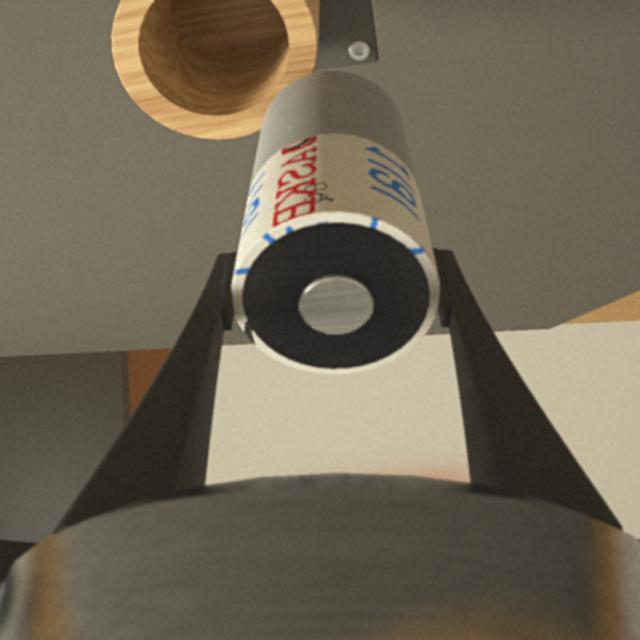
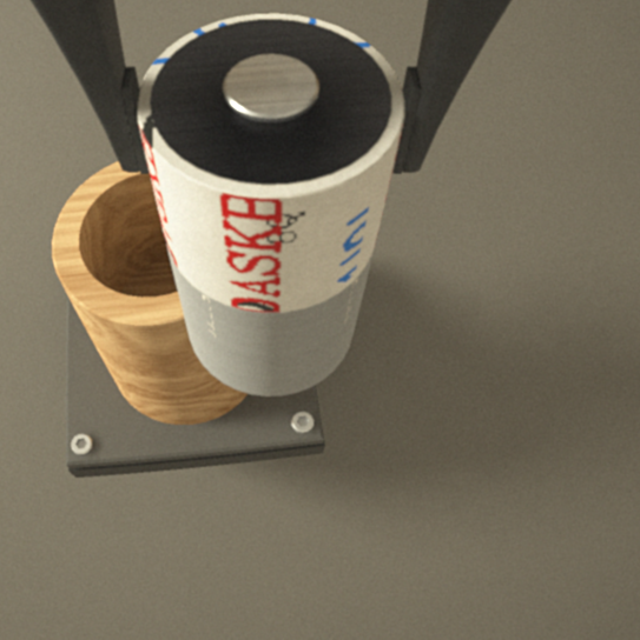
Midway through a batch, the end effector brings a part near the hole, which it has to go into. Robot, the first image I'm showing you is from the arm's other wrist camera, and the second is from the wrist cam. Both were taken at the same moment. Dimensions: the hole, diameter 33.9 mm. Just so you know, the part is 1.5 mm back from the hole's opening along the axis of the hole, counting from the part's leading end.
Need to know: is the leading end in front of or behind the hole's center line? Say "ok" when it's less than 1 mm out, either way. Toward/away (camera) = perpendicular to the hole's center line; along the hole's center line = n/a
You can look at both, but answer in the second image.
in front
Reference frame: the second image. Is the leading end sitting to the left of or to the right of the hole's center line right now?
right
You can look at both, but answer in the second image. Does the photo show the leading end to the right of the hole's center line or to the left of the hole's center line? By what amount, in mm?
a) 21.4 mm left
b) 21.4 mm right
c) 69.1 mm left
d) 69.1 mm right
b
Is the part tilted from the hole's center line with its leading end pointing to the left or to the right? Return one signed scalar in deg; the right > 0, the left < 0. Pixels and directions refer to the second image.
0
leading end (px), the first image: [332, 136]
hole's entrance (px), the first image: [212, 47]
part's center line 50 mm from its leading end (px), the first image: [335, 261]
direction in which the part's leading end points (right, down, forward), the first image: [0.04, -0.68, 0.74]
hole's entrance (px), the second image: [153, 230]
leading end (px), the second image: [270, 319]
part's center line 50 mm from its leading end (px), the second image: [271, 149]
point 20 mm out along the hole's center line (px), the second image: [138, 172]
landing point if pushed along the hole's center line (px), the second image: [270, 322]
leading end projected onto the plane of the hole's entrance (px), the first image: [332, 133]
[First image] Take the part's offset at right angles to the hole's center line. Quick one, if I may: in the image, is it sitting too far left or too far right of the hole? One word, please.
right
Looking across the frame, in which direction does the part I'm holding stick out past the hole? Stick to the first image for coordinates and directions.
To the right.
